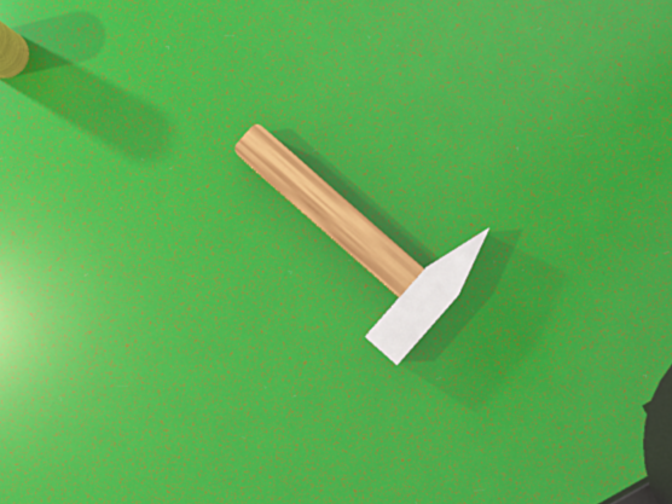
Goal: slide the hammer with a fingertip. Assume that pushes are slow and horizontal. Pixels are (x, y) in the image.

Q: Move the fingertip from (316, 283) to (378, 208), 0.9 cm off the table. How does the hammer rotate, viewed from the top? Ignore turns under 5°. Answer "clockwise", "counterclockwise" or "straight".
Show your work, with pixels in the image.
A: In the image, it goes mostly up.
The center of mass is at (415, 293).
The push's line passes left of the center of mass.
Pushing up, left of the center of mass, turns it clockwise.
Answer: clockwise
